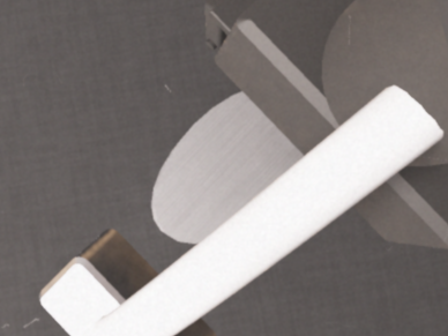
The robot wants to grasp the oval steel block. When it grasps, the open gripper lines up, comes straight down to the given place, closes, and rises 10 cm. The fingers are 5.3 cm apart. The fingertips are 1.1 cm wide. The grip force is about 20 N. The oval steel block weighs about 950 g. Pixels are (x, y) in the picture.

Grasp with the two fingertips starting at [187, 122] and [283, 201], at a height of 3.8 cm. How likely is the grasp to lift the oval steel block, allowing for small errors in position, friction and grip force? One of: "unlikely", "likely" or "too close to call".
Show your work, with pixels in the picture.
Way in: clear.
The fingers overlap it by 0.3 cm from their tips.
Width at the pads: 4.6 cm
Once gripped, the pads press on it head-on.
Weight: about 950 g
Center of mass: [227, 166], 0.2 cm horizontally from the middle of where it's gripped
The pads can hold that.
Answer: likely
